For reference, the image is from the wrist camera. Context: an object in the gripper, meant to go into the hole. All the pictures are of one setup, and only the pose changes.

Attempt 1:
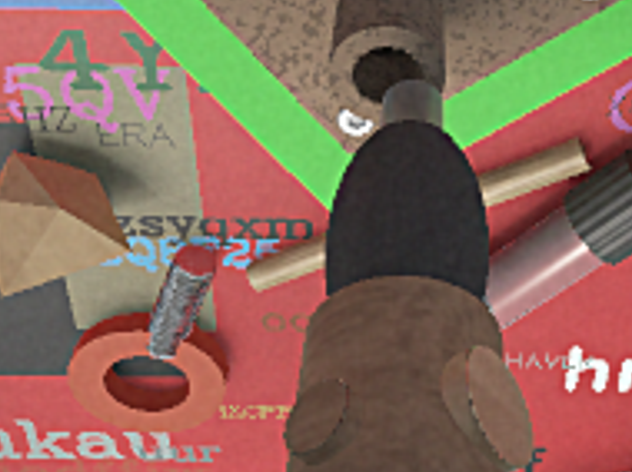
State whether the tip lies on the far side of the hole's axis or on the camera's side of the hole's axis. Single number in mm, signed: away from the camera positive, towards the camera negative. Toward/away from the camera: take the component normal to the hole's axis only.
3
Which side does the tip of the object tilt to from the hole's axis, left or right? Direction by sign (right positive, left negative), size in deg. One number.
1
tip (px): (413, 103)
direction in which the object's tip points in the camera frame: [0.00, -0.58, 0.82]
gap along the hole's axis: 2 mm

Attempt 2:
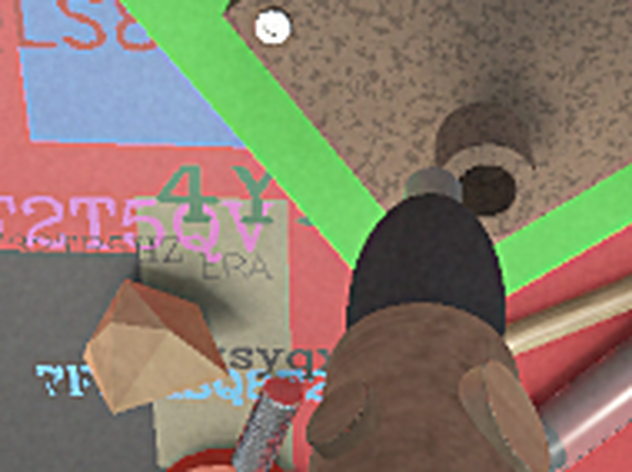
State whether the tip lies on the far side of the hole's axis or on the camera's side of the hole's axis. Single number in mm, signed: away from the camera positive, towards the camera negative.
-6
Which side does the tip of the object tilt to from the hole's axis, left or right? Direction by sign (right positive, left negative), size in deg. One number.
1
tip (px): (433, 191)
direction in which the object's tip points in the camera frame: [0.02, -0.38, 0.92]
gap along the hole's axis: 9 mm

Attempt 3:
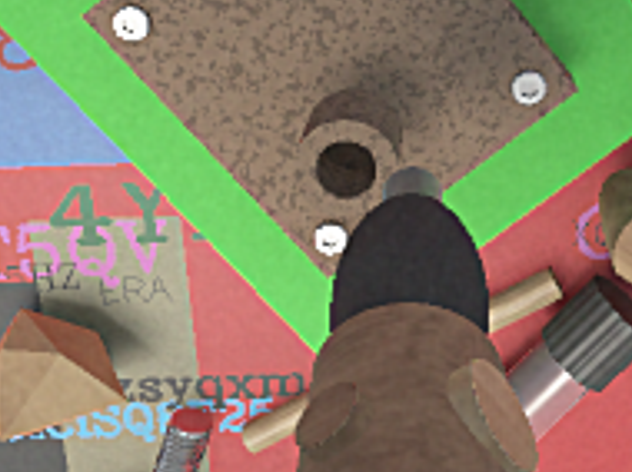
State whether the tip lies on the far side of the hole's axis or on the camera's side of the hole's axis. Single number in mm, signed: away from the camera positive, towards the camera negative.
-2
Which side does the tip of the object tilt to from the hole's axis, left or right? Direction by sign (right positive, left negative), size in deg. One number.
-2
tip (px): (412, 191)
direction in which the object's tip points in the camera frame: [-0.02, -0.38, 0.92]
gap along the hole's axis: 9 mm
